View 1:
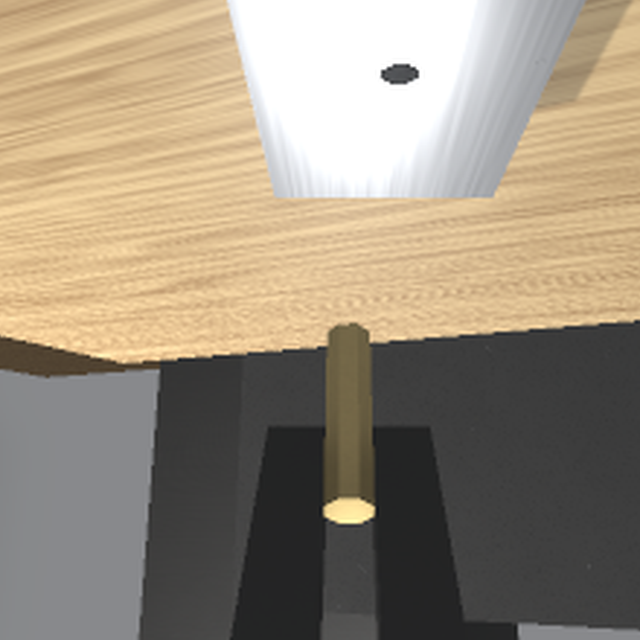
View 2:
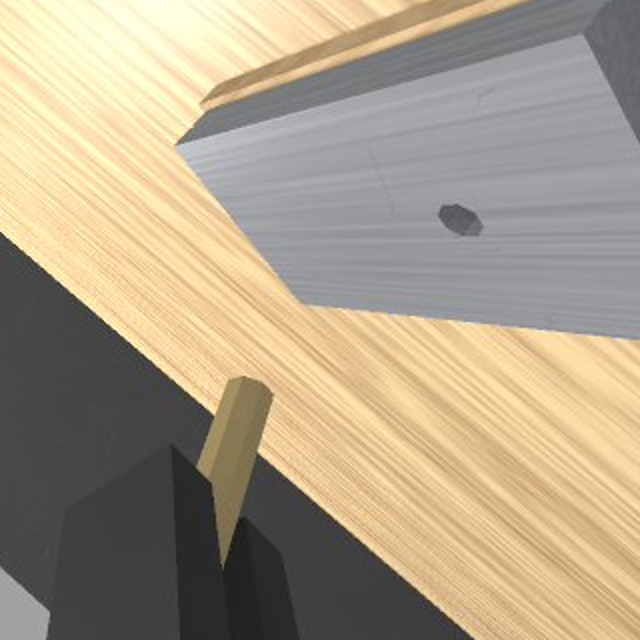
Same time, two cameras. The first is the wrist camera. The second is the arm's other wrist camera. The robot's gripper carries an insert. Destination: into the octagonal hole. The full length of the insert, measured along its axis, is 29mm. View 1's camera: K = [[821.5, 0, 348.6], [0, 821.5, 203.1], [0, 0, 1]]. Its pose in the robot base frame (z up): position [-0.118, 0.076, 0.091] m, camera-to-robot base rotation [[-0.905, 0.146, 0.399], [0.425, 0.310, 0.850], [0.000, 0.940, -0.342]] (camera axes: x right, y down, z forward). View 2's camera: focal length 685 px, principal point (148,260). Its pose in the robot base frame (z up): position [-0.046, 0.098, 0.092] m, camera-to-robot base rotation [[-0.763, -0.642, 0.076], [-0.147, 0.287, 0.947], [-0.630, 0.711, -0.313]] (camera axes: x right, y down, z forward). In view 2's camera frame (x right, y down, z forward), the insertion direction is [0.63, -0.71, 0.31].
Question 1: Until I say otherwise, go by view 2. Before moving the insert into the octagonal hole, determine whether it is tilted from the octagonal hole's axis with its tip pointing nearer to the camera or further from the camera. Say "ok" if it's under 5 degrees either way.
Further
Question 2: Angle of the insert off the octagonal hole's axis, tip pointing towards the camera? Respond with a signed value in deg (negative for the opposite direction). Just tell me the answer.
-22
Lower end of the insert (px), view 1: (348,336)
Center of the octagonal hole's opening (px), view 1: (399,74)
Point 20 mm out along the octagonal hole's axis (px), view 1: (402,181)
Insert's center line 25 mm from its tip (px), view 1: (349,481)
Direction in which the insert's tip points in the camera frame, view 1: [0.00, -0.69, 0.73]
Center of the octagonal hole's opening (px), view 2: (460,220)
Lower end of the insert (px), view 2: (249,392)
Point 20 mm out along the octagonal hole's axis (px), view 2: (396,311)
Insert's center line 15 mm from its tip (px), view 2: (220,482)
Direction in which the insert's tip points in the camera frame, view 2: [0.35, -0.64, 0.68]
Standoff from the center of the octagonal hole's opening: 44.8 mm
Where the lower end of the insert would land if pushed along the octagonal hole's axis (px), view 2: (407,183)
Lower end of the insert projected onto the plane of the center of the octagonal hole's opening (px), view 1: (348,88)
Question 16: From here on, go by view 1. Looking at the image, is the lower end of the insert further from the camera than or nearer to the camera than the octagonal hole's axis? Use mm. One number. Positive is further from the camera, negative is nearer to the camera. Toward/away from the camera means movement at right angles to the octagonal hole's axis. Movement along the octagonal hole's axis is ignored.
4.8
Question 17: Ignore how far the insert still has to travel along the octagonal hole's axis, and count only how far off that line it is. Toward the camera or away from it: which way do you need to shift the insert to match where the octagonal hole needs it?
Toward
